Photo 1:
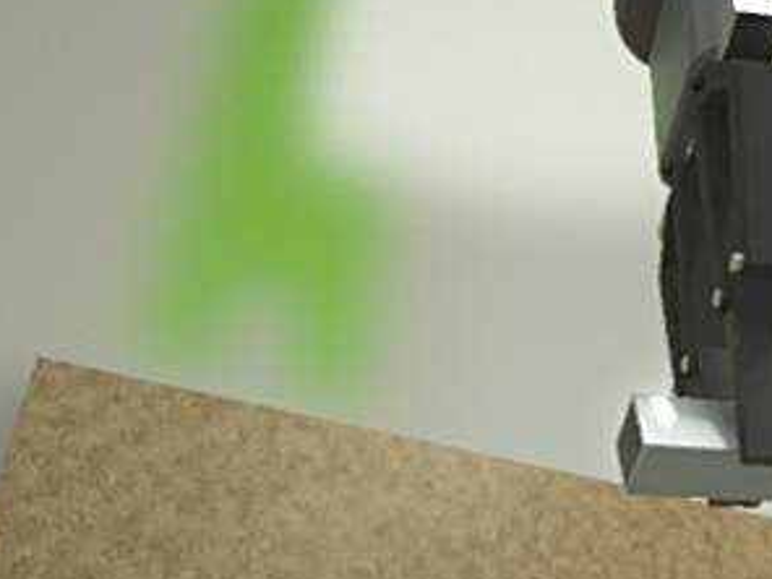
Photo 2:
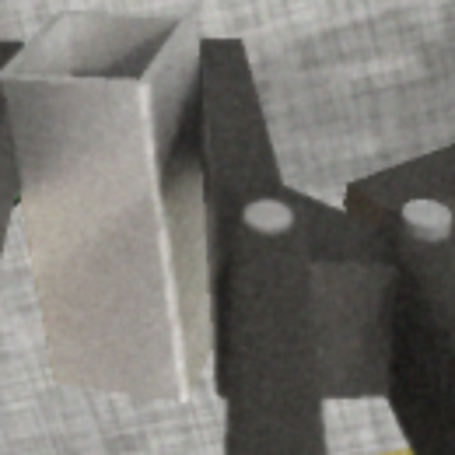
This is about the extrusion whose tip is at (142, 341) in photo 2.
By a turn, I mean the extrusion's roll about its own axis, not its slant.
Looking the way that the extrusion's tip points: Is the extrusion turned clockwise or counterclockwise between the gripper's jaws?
clockwise
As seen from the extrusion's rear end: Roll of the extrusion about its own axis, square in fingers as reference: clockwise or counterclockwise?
clockwise
